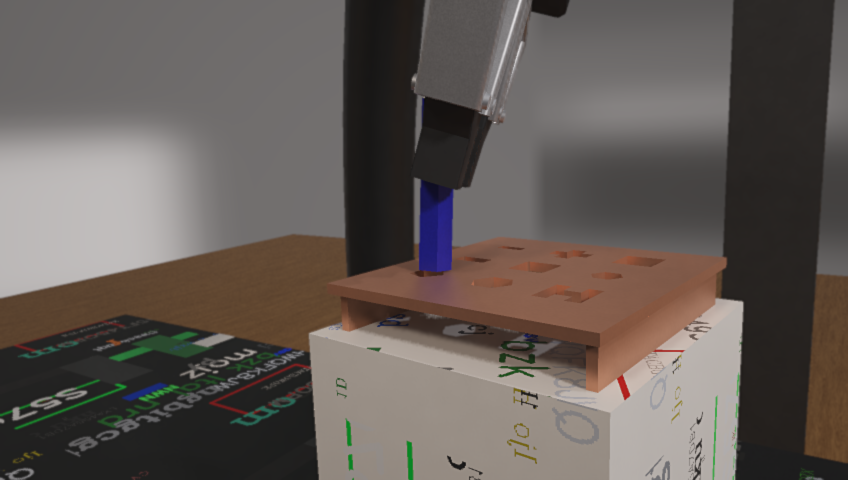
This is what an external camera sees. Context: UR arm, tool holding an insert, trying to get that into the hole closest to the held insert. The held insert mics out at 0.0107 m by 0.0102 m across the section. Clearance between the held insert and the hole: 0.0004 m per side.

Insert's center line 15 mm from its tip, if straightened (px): (432, 223)

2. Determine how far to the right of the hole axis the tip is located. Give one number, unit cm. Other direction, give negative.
0.21

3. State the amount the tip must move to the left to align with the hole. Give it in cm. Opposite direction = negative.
0.21
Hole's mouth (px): (428, 272)
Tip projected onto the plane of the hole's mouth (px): (434, 271)

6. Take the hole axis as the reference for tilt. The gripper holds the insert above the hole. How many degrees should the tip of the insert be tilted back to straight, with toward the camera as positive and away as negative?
-4°

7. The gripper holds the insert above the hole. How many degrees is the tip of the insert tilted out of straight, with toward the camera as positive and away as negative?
+4°

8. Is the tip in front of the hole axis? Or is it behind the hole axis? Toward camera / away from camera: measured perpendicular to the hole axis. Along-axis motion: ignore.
Behind

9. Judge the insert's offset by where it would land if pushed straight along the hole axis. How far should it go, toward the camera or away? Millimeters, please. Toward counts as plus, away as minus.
+2.5 mm
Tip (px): (434, 269)

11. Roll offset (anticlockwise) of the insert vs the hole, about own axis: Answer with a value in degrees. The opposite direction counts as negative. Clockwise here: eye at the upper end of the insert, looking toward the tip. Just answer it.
29
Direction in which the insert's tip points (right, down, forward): [-0.02, 0.99, 0.10]
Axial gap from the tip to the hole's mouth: 0.06 cm
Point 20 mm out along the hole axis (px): (426, 211)
